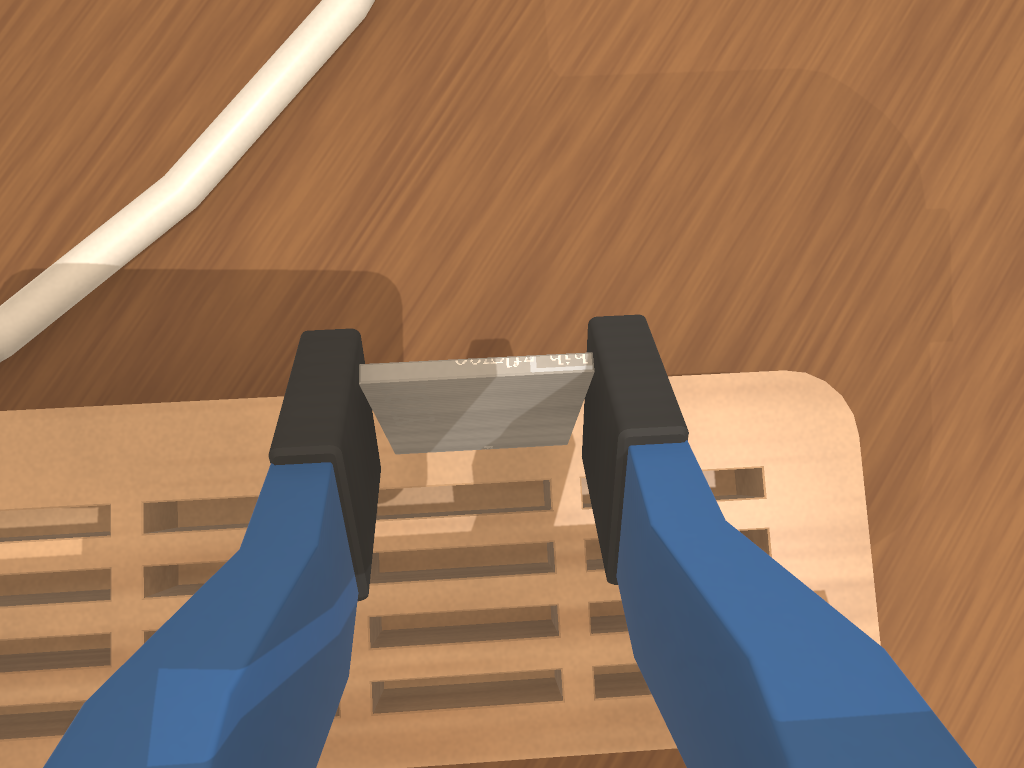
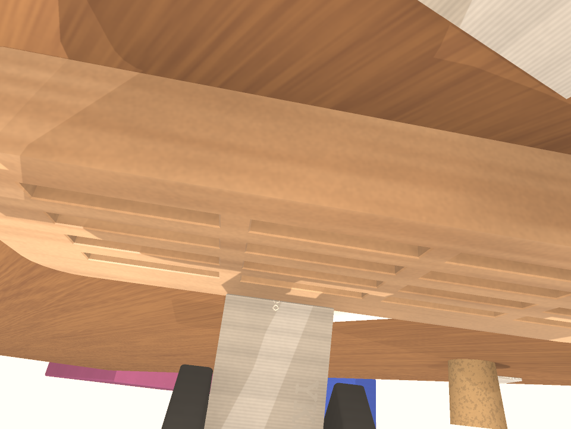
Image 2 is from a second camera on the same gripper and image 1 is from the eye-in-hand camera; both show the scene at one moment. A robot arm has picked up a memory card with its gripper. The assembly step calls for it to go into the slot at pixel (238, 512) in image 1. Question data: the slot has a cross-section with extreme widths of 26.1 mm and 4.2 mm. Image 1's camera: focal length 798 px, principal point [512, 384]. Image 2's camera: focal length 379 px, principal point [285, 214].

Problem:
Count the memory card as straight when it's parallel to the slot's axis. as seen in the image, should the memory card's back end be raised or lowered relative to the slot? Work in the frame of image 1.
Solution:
it should be lowered.

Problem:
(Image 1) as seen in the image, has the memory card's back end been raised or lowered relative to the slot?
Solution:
it's been raised.

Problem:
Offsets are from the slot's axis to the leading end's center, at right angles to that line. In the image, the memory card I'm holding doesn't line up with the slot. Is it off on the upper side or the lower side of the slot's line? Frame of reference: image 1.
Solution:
upper

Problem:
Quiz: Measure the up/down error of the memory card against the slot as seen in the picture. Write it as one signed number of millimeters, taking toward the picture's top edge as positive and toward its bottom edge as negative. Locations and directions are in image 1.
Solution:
+9.7 mm

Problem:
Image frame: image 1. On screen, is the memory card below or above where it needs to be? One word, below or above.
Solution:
above

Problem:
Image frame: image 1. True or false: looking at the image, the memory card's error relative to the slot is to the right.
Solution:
True

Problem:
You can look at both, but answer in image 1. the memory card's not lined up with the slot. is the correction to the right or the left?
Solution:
to the left
